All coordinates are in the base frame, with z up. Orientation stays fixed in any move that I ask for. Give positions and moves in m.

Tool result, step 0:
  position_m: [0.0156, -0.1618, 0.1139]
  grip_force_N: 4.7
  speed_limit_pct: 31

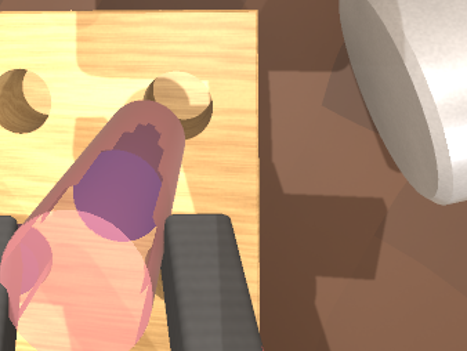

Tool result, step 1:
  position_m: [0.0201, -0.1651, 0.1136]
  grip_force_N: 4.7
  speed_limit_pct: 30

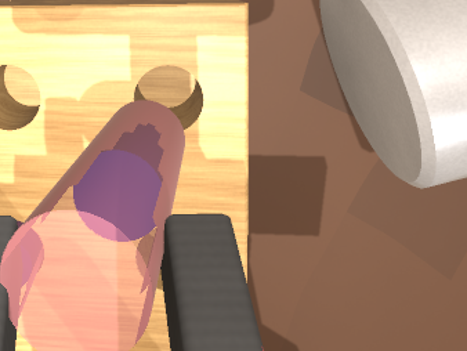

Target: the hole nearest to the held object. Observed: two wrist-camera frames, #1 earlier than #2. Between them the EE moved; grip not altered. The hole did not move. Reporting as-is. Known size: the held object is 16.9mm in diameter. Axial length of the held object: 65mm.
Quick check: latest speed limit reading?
30%

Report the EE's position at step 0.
[0.0156, -0.1618, 0.1139]
